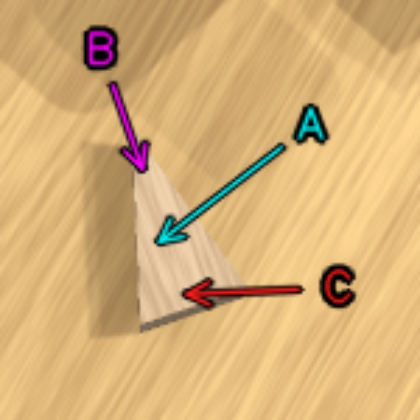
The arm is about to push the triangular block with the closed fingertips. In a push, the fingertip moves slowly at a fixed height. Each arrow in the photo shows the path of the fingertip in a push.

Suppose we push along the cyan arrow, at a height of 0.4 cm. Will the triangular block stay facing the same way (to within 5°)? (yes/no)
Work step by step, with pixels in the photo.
The push goes from (281, 147) to (159, 241).
In the photo, it goes mostly left.
The center of mass is at (172, 253). Projected to the push's height, it's at (171, 257).
The push's line passes above the center of mass.
Pushing left, above the center of mass, turns it counterclockwise.
Answer: no
